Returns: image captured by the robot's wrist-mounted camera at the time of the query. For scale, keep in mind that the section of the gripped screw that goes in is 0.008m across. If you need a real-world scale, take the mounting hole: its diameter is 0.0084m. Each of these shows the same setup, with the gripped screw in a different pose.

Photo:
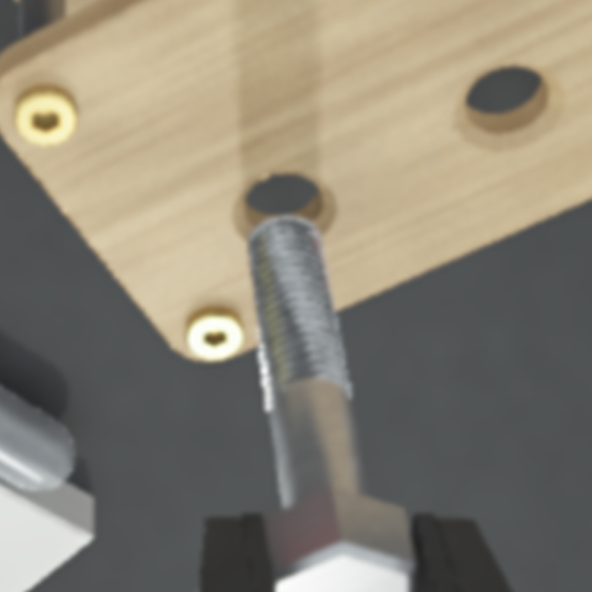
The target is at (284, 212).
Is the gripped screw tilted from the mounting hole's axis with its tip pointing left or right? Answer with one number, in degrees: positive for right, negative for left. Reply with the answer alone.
0.0
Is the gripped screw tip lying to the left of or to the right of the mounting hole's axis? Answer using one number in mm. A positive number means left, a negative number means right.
0.6

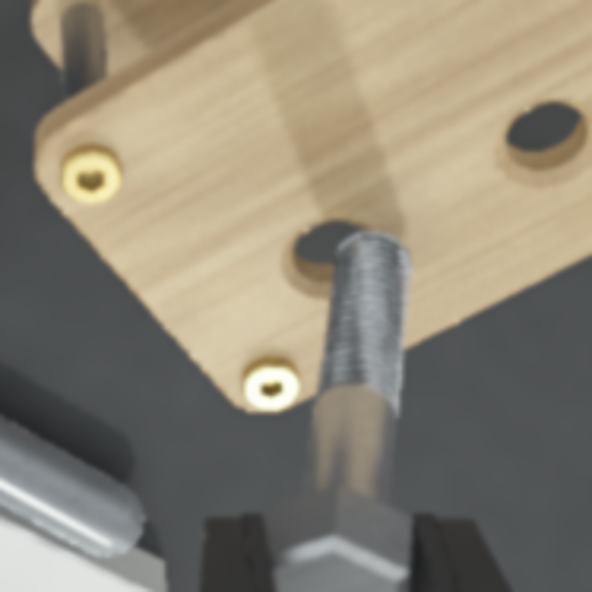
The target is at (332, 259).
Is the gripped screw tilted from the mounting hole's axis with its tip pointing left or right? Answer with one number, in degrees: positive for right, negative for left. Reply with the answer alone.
12.1
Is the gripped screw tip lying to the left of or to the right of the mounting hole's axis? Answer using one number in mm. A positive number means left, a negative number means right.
-4.1

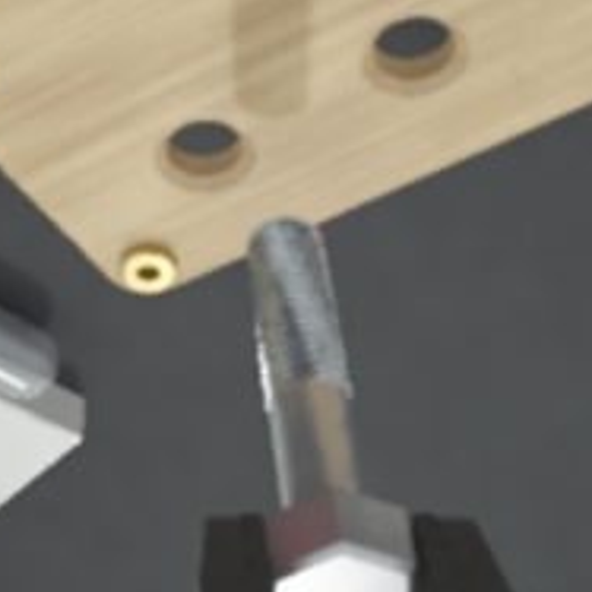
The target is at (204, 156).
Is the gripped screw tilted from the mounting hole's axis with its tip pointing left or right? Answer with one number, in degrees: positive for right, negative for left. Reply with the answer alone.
-3.5
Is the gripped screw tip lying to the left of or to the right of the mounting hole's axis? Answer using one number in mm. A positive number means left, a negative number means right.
-7.9

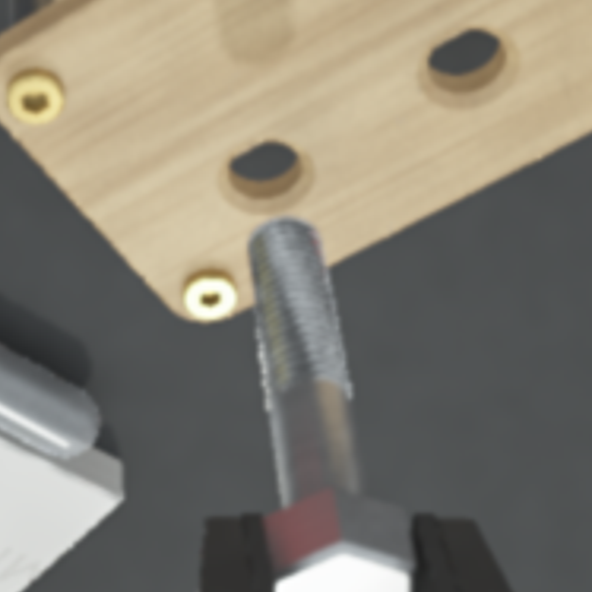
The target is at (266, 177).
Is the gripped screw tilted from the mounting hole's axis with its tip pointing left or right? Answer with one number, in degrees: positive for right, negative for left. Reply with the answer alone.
0.0
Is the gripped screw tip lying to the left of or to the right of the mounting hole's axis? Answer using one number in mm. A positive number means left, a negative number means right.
-0.8

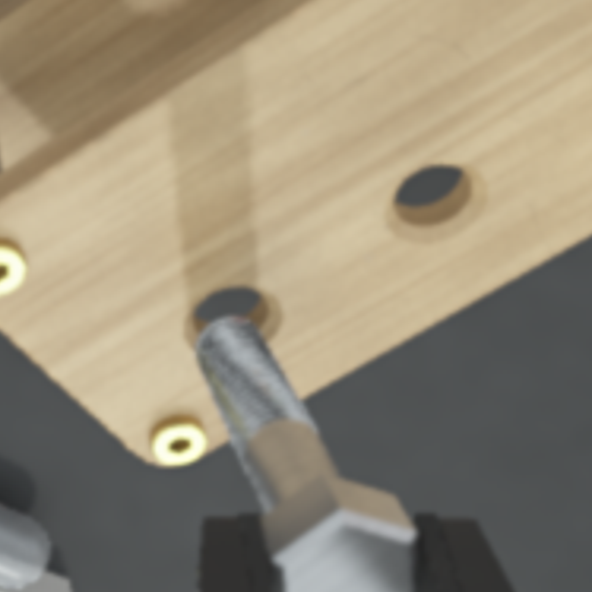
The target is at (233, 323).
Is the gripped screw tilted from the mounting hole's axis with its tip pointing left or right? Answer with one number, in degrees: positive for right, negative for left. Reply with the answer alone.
-5.1
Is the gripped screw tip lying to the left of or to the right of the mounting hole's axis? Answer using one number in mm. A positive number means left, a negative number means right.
1.1

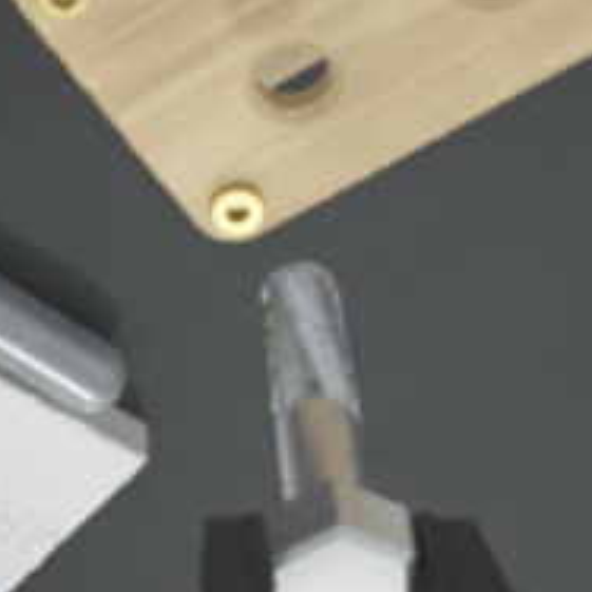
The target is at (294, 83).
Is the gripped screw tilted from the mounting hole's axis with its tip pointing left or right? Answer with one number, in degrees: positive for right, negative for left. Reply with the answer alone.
0.5
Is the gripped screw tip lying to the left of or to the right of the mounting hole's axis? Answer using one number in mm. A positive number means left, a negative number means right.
3.1
